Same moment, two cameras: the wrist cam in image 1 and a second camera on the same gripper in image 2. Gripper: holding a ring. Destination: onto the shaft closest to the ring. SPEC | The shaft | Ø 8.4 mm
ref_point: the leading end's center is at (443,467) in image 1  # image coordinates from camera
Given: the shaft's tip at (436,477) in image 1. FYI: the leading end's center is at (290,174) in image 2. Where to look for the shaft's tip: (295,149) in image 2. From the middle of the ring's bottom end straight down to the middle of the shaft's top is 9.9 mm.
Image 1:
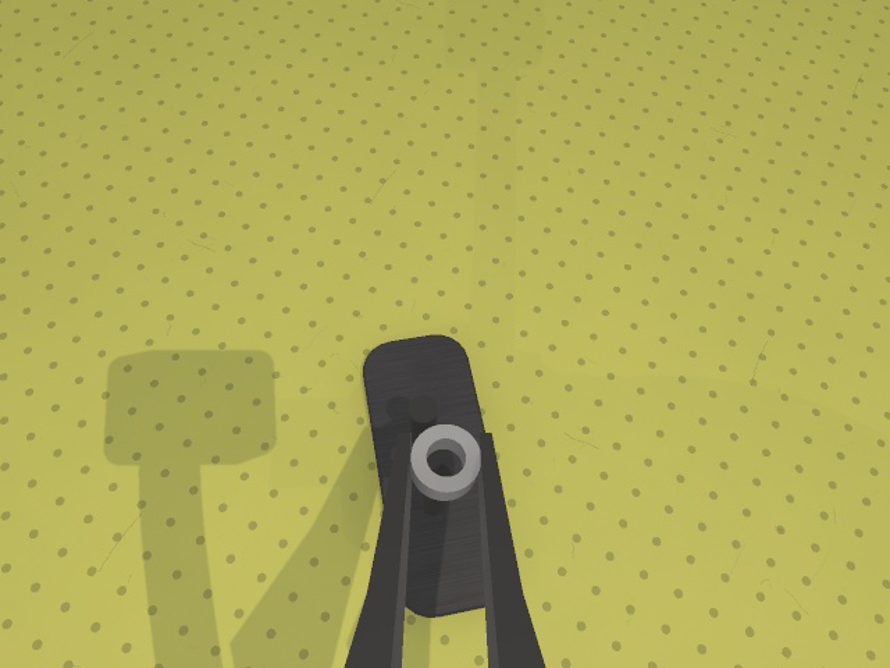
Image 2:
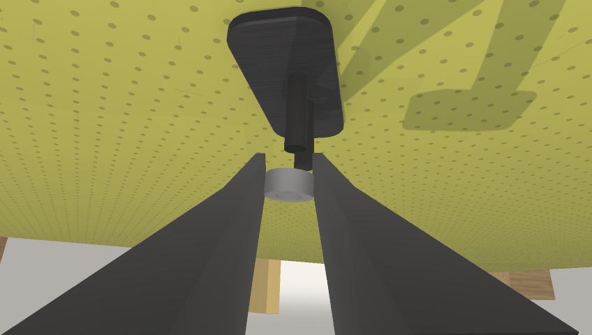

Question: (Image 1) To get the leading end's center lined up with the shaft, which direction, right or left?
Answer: Left
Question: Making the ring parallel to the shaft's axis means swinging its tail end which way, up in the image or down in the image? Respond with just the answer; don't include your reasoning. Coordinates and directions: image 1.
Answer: Down
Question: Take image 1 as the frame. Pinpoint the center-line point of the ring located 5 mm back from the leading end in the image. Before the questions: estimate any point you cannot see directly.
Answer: (445,461)
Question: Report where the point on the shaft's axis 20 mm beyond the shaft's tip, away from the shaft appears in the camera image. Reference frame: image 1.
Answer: (438,457)
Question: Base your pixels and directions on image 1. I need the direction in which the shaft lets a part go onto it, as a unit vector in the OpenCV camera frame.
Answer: [-0.04, 0.44, 0.90]
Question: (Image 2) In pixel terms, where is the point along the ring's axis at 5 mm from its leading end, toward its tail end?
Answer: (289,188)
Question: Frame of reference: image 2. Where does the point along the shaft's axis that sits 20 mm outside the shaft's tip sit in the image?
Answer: (293,202)
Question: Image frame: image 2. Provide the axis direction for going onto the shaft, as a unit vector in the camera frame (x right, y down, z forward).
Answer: [0.03, -0.94, 0.35]
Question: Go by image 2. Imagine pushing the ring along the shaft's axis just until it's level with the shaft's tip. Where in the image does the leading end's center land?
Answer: (290,149)
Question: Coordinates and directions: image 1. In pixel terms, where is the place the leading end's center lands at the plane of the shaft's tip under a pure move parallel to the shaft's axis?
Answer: (442,477)
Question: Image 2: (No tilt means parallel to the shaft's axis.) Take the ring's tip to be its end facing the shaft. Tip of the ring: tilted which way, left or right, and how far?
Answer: 2° to the right
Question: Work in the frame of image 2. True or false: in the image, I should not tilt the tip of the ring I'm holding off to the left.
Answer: False
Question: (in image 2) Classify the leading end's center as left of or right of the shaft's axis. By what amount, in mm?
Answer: Left, 1.7 mm
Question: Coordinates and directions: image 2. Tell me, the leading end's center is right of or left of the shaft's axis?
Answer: Left
